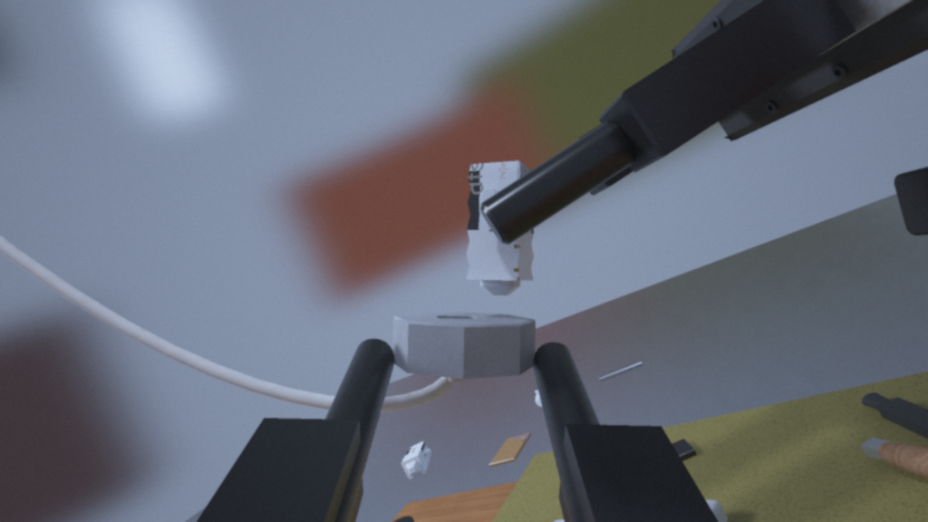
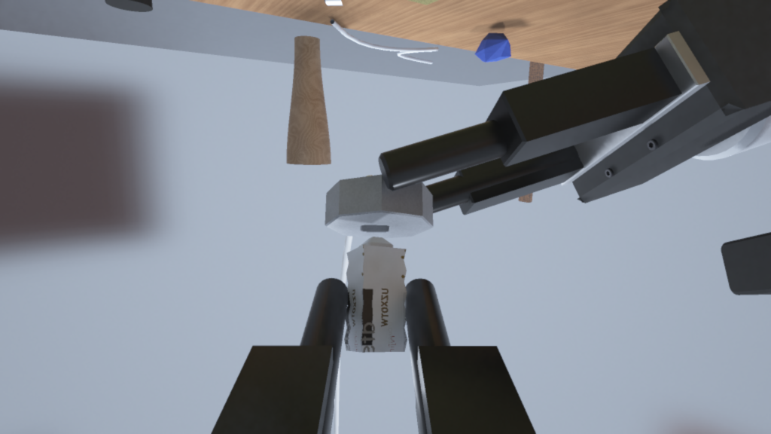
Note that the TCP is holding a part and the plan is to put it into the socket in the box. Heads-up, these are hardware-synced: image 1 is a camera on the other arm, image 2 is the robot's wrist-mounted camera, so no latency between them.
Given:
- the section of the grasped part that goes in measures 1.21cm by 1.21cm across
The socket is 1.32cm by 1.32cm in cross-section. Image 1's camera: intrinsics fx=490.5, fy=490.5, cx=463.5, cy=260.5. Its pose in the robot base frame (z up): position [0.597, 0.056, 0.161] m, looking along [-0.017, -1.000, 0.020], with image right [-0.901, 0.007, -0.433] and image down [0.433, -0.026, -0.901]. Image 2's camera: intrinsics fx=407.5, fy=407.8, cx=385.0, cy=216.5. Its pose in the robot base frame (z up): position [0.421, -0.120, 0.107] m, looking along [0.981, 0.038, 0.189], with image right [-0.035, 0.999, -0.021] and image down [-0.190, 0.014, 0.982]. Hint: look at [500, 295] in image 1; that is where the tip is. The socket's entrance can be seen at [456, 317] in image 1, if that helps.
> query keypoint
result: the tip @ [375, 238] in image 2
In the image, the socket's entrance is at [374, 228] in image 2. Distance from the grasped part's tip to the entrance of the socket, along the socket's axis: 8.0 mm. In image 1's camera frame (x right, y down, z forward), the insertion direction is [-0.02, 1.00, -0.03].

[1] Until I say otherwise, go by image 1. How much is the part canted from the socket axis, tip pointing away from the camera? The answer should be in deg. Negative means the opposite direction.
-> 0
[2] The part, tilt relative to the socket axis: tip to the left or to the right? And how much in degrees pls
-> 0°
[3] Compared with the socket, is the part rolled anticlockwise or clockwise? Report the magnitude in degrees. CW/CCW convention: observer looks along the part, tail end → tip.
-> clockwise, 22°
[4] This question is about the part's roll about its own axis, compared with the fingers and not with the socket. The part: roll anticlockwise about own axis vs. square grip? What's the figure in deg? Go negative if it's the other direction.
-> -24
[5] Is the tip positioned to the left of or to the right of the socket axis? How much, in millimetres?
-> right, 15.3 mm
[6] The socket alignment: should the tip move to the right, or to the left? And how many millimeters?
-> left, 15.3 mm
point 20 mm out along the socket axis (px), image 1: [457, 260]
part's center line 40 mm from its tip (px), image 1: [502, 182]
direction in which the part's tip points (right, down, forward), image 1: [-0.02, 1.00, -0.03]
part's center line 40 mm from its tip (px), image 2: [374, 337]
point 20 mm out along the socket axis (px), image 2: [374, 272]
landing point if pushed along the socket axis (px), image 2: [376, 220]
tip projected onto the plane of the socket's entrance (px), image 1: [500, 317]
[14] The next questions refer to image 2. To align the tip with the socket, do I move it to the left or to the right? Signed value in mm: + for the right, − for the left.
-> -0.4
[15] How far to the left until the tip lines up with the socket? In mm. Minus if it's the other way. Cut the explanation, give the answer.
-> 0.4
